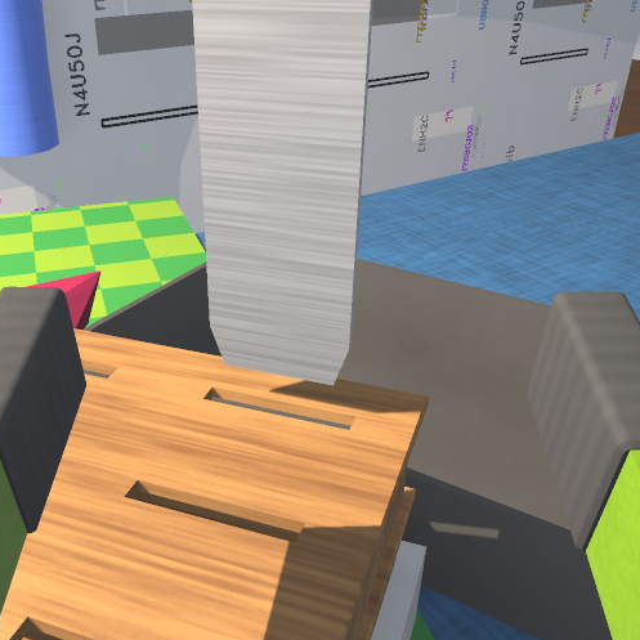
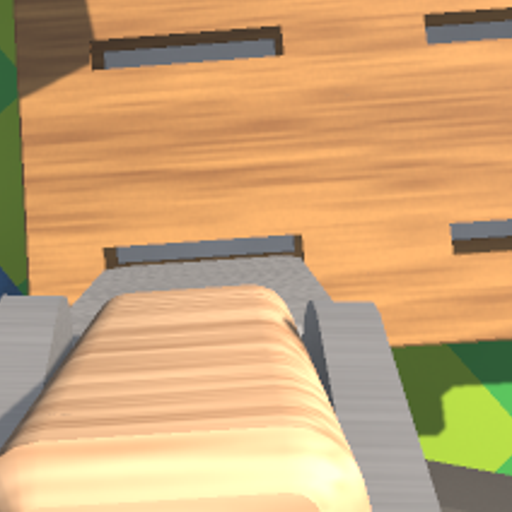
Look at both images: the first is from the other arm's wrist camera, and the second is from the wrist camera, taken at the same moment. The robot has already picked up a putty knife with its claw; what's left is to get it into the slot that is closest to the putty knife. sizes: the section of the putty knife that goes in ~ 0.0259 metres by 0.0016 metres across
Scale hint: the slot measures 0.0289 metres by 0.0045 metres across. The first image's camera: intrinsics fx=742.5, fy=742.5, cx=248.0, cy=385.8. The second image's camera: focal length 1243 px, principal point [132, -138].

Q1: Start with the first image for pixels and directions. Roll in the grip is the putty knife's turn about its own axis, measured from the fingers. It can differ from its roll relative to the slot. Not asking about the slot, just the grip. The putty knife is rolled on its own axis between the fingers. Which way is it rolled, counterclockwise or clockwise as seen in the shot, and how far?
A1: Counterclockwise, 5°
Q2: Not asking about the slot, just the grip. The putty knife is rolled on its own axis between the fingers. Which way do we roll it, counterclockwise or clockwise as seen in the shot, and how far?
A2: Clockwise, 5°
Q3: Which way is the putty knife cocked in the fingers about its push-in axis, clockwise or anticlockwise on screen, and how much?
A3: anticlockwise, 5°
